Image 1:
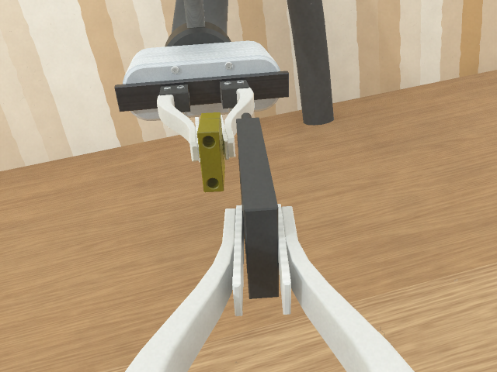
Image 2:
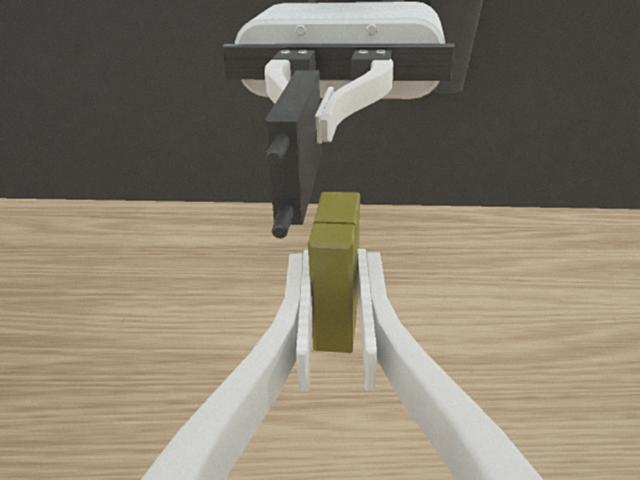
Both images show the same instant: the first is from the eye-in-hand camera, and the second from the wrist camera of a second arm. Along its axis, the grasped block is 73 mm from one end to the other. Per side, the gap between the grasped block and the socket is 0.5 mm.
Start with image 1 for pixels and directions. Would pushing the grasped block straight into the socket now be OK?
Not yet. Shift the grasped block 1.49 cm left and 1.29 cm farther from the camera. Then guide it straight in.

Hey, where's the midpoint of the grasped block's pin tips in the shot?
[247, 139]

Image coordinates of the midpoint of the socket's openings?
[210, 163]

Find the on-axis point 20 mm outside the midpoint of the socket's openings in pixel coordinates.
[208, 186]

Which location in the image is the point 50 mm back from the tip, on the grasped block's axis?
[256, 208]

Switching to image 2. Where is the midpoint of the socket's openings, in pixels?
[341, 244]

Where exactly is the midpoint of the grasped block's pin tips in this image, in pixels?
[276, 197]

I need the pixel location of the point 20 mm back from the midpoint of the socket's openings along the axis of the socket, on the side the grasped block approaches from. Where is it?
[347, 207]

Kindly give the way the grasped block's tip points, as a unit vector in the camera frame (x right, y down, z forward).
[-0.09, 0.49, -0.87]

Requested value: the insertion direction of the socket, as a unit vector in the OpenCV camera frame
[-0.12, 0.51, -0.85]

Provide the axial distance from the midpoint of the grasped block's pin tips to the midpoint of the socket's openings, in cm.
0.26 cm

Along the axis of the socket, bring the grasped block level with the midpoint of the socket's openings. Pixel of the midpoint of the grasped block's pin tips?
[274, 202]

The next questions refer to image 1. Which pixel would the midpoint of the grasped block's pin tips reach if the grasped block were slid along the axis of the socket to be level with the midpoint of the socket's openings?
[247, 137]
